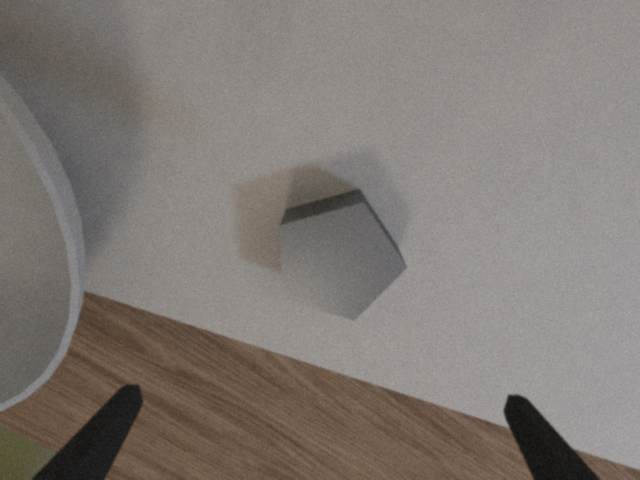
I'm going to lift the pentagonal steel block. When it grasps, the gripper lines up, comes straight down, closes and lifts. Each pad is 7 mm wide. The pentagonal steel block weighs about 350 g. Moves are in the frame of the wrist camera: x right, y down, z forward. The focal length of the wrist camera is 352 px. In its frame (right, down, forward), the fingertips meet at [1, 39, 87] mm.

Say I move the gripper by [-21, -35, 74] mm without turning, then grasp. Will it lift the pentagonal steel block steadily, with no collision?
No

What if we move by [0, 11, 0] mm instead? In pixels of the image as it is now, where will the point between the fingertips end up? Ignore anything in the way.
[322, 441]

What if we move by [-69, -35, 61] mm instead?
[158, 248]
